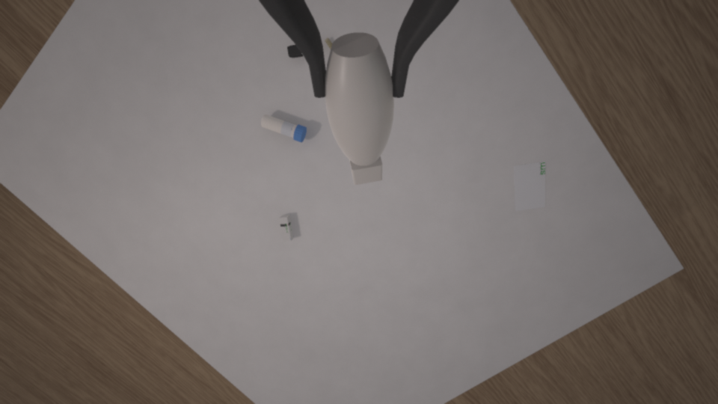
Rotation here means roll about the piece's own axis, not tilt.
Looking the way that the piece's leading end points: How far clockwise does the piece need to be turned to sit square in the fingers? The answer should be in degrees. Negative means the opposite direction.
9.3
